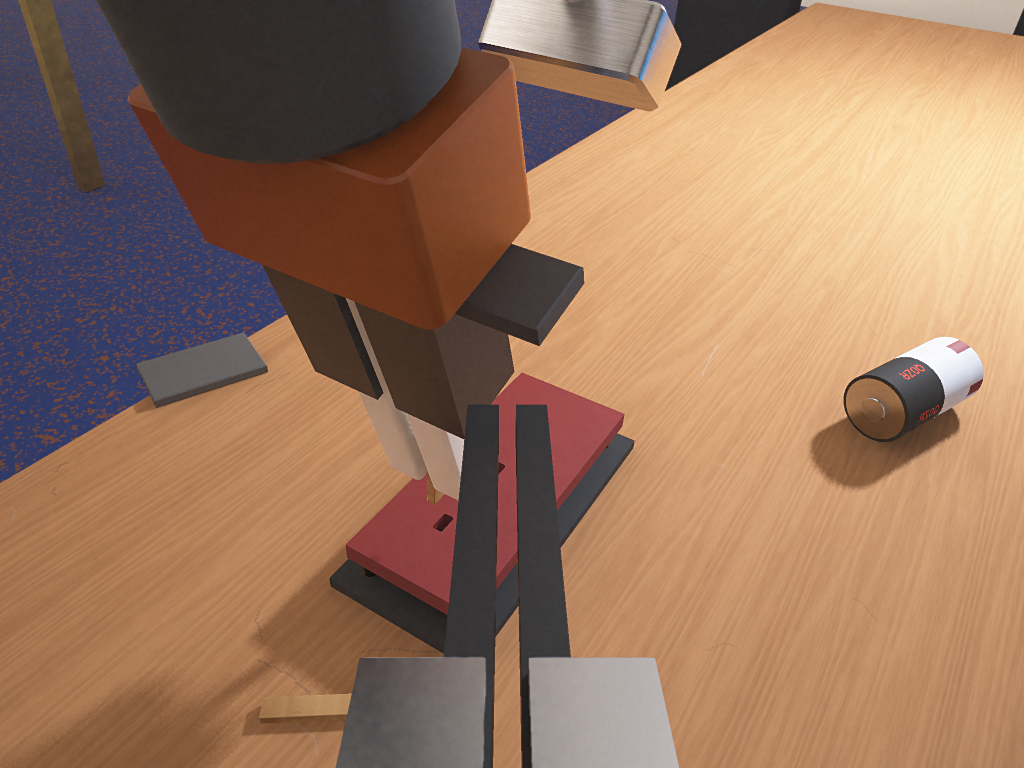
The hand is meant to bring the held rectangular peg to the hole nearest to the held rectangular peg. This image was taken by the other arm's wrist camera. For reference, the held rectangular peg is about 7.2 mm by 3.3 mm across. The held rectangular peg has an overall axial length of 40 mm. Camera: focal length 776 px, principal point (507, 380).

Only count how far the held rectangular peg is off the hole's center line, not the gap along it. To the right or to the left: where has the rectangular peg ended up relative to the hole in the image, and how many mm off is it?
To the left, 2.2 mm
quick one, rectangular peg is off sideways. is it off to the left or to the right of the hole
to the left
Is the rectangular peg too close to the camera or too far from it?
Too close
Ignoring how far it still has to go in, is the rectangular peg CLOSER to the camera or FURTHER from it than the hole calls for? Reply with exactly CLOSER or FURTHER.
CLOSER
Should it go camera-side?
No.
